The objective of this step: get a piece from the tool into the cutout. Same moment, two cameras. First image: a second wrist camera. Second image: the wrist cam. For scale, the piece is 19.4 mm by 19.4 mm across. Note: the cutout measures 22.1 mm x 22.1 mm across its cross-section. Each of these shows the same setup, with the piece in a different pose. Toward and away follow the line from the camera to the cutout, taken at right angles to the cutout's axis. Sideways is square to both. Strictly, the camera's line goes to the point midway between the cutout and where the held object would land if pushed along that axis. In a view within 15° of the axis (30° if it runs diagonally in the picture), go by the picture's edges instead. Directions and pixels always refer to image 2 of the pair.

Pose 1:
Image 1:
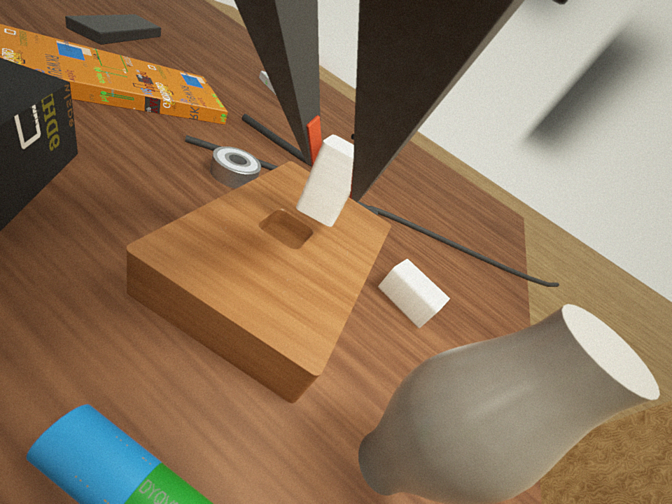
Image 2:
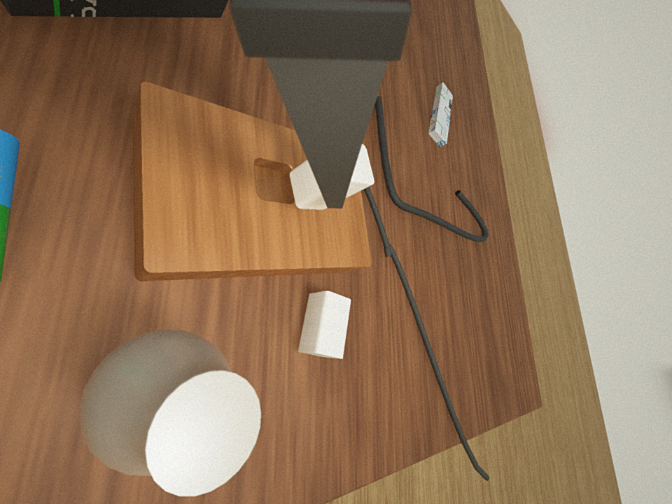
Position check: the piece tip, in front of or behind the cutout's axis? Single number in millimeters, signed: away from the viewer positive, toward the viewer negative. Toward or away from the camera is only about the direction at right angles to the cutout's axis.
+4.4
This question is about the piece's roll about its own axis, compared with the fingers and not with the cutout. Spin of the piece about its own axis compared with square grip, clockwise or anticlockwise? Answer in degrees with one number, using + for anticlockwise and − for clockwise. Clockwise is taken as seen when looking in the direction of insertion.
+17
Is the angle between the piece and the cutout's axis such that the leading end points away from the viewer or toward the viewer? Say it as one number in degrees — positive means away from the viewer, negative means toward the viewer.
-4
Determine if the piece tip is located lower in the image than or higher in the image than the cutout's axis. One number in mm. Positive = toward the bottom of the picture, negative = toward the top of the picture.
+13.0
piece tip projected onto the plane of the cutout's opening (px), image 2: (296, 198)
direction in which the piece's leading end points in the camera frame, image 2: [-0.68, 0.24, 0.69]

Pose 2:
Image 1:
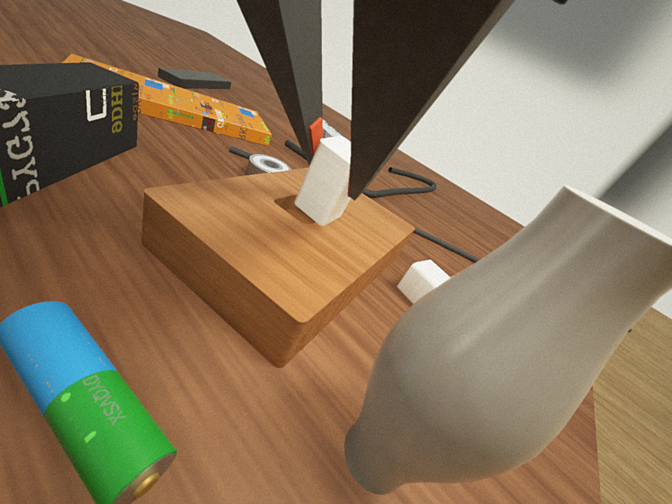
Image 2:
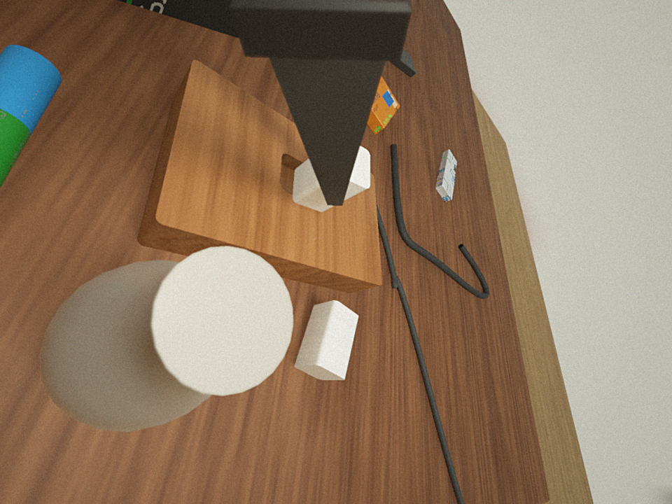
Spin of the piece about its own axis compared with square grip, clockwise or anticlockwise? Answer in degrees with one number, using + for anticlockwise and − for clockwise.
0
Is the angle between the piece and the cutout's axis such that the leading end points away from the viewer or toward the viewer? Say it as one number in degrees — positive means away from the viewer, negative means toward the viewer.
+8
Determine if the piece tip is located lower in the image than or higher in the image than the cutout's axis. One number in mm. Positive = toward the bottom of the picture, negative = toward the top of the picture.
+7.7
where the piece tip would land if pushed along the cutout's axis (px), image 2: (307, 191)
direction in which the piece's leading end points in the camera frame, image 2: [-0.62, 0.20, 0.75]

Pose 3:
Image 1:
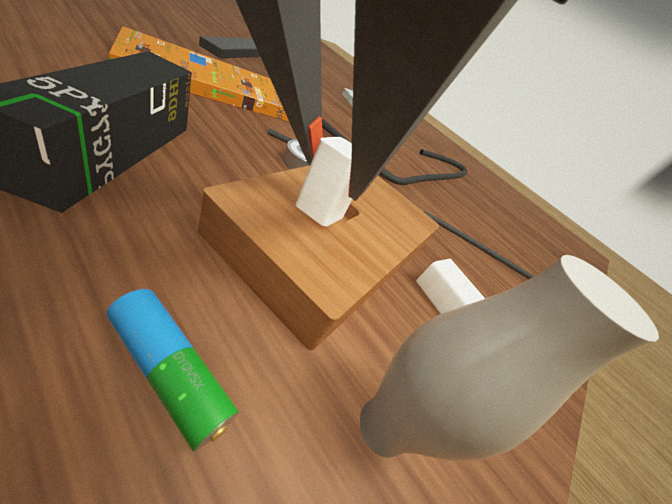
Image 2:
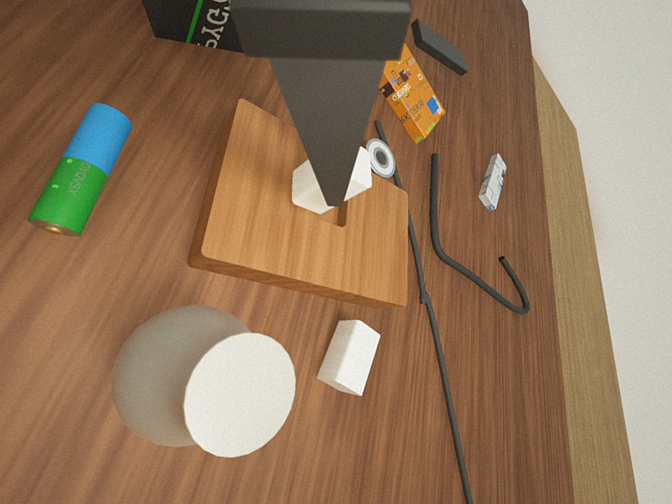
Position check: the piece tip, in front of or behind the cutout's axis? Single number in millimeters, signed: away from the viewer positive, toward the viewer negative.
-11.3
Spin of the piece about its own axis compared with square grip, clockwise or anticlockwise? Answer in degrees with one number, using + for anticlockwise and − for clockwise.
0
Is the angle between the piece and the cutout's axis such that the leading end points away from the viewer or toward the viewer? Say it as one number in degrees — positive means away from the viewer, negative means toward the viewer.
-6
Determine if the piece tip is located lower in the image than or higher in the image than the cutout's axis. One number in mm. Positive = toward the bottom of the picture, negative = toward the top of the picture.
-11.1
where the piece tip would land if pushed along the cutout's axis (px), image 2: (306, 193)
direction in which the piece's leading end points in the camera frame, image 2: [-0.67, 0.25, 0.70]

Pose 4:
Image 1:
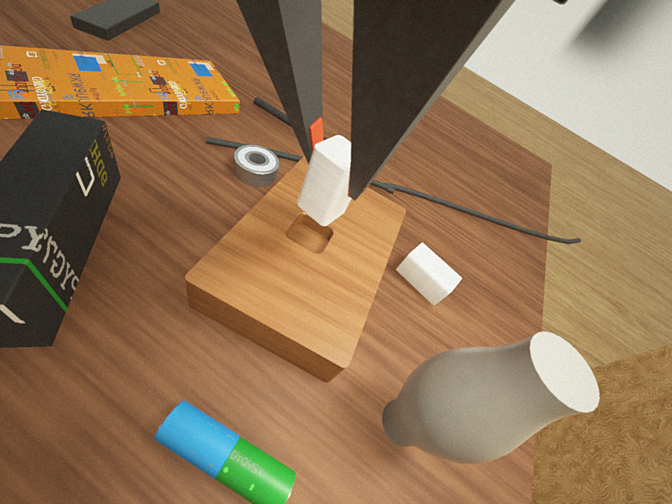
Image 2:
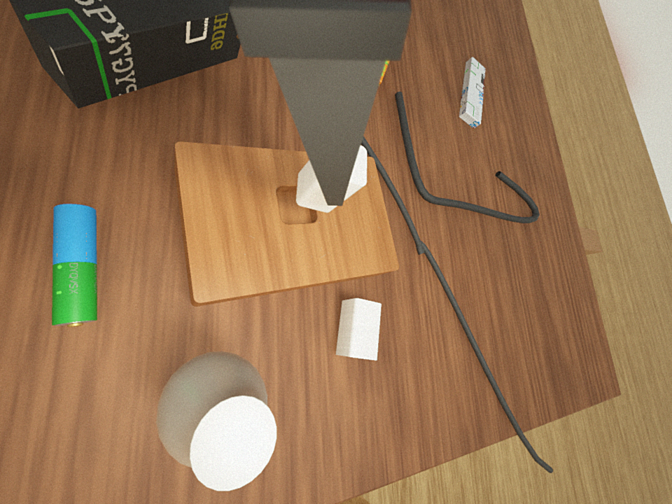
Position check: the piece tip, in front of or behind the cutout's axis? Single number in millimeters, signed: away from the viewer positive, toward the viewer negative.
+2.2
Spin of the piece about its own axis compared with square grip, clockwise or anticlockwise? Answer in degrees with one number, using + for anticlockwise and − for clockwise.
0
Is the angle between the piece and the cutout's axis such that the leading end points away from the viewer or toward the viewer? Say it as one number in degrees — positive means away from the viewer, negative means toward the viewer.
0
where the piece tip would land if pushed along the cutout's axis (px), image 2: (302, 204)
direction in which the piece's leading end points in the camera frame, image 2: [-0.47, 0.23, 0.85]

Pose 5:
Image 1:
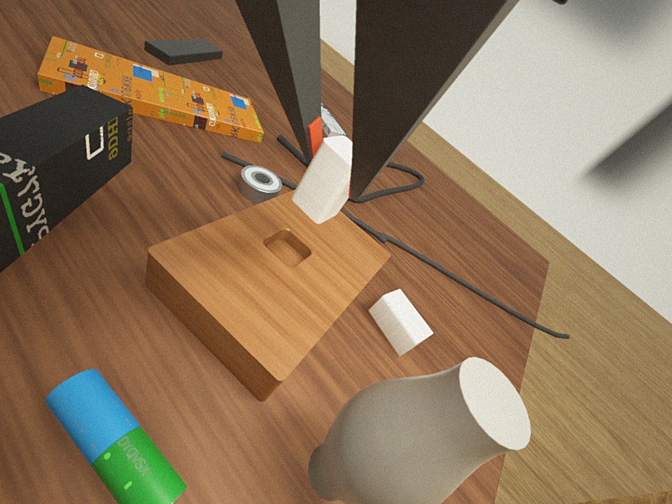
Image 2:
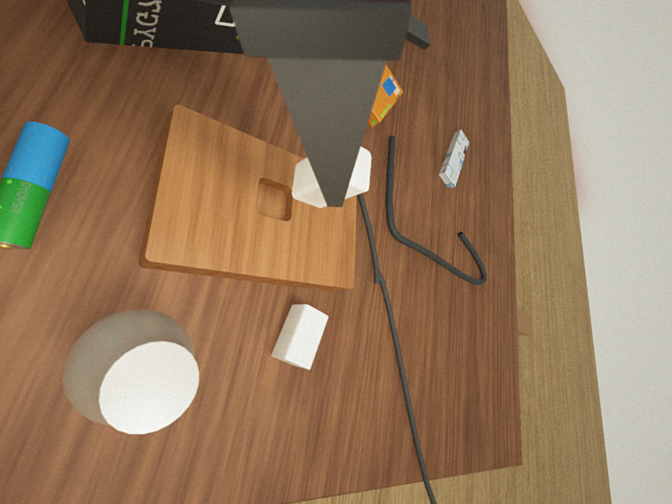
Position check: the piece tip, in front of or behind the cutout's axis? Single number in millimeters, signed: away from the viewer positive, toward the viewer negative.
+2.6
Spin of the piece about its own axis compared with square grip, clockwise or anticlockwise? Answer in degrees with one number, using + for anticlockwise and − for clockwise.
0
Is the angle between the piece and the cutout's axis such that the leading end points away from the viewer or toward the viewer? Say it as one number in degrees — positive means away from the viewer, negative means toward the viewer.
+2
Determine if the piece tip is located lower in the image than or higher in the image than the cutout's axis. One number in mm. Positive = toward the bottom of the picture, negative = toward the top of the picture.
+3.1
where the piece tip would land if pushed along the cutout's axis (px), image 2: (282, 202)
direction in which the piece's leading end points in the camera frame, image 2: [-0.63, 0.10, 0.77]

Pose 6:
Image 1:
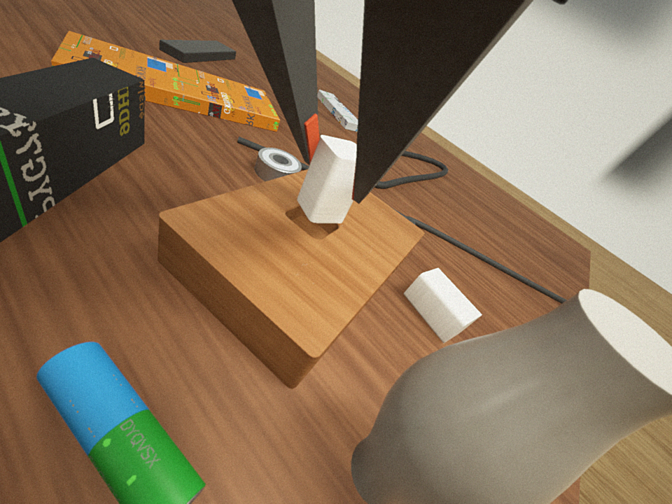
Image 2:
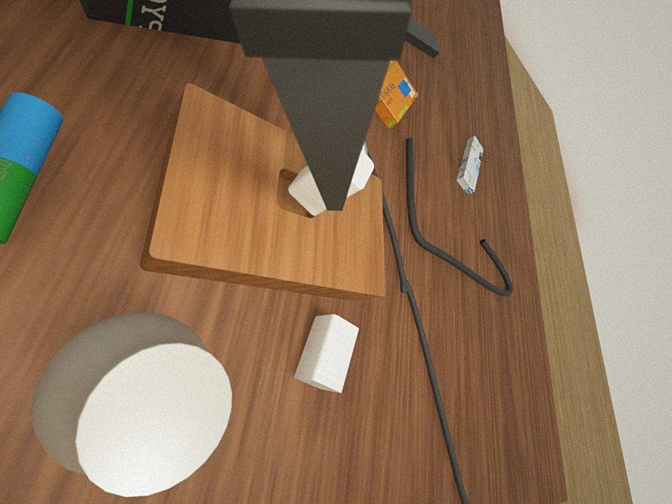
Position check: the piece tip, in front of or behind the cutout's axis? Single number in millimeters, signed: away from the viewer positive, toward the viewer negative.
+3.3
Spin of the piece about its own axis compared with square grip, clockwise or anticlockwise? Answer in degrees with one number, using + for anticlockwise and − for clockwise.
-28
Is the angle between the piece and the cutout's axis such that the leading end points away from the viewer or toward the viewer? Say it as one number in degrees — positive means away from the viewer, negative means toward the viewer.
-2
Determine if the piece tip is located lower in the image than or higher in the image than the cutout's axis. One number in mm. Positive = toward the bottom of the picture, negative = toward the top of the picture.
+2.6
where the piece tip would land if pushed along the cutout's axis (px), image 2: (305, 194)
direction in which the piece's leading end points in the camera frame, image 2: [-0.64, 0.25, 0.73]
